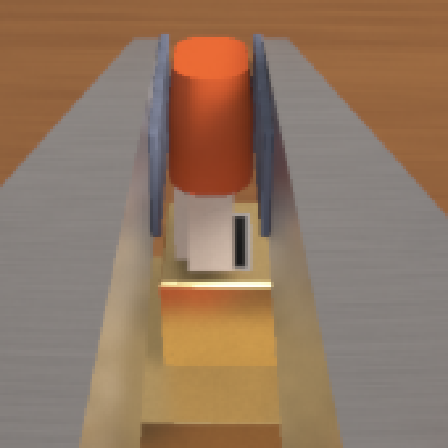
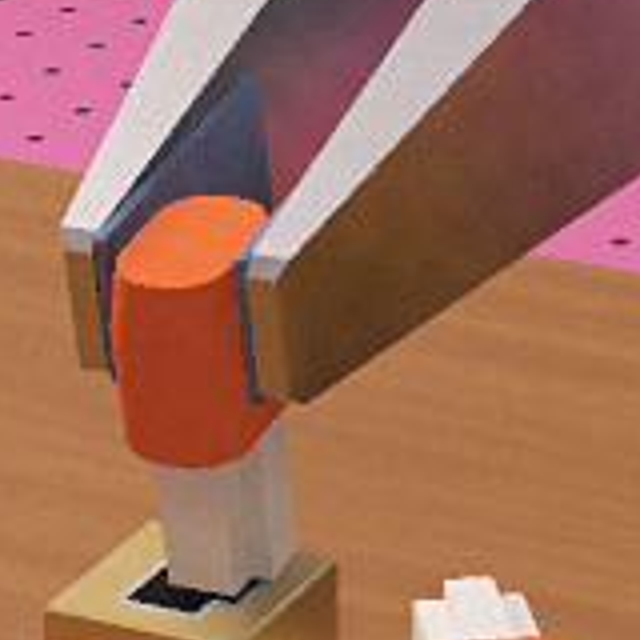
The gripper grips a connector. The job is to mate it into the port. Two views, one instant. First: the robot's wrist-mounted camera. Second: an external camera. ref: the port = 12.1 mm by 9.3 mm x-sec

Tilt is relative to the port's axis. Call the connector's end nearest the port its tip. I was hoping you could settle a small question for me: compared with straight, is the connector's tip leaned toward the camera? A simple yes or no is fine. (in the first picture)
Yes

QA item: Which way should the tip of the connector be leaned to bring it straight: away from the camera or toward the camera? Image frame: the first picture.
The tip should be leaned 9° away from the camera.

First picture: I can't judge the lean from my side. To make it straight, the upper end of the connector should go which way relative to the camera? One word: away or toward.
toward

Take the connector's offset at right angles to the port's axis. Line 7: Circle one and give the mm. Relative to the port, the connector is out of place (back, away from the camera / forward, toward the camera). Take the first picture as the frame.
Forward, toward the camera, 4 mm

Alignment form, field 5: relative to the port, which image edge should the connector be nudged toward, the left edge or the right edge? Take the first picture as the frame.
Right edge

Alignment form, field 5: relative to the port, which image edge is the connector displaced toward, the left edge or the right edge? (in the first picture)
Left edge

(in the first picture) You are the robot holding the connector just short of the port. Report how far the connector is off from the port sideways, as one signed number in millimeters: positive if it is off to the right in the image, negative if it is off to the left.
-2 mm
